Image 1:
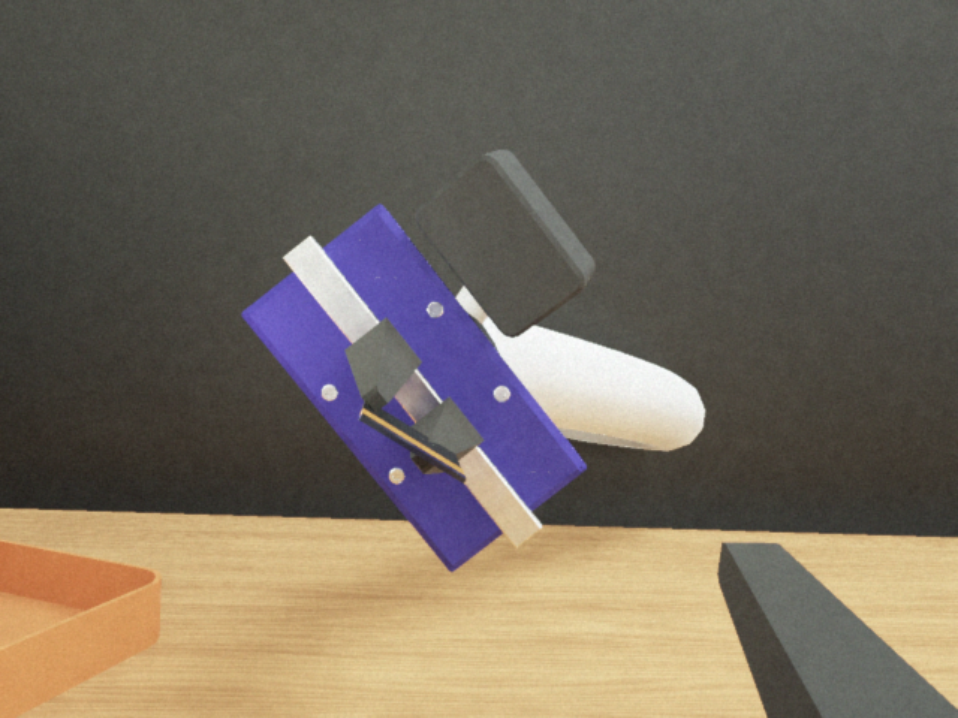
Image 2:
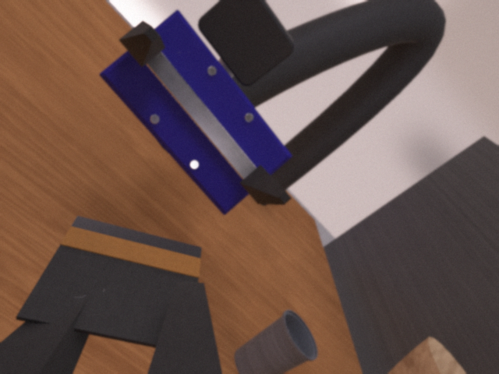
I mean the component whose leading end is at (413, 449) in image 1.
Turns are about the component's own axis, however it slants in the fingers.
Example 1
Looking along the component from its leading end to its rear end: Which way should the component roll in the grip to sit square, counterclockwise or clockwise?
clockwise
